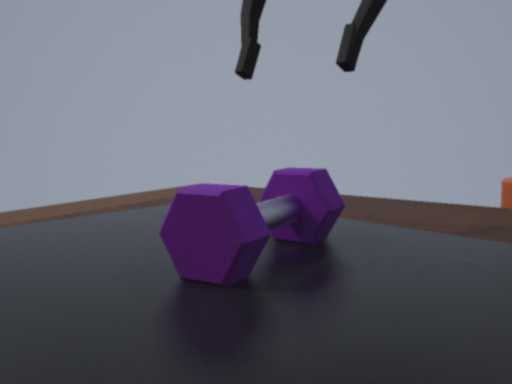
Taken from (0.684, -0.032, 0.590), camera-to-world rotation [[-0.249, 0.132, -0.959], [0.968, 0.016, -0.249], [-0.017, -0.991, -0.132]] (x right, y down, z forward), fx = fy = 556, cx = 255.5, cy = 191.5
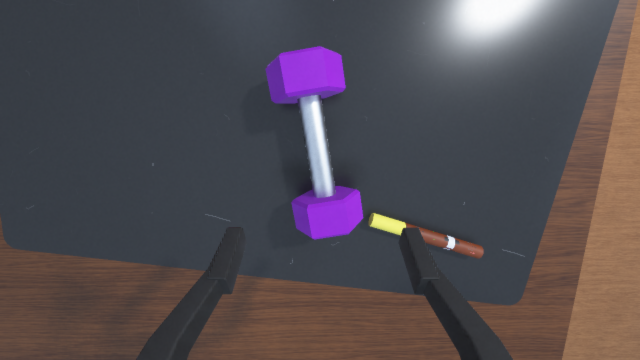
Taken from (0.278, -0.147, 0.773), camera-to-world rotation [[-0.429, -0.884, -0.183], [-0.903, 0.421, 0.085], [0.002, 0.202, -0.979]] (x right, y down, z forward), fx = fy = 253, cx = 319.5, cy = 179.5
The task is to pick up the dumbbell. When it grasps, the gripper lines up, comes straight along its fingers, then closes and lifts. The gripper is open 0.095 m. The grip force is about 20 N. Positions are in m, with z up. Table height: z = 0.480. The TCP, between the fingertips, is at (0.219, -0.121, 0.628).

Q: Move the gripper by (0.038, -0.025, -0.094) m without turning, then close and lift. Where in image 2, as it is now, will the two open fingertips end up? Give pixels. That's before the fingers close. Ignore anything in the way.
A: (277, 148) and (378, 148)

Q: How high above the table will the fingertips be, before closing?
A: 0.054 m

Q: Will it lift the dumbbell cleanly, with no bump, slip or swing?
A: No
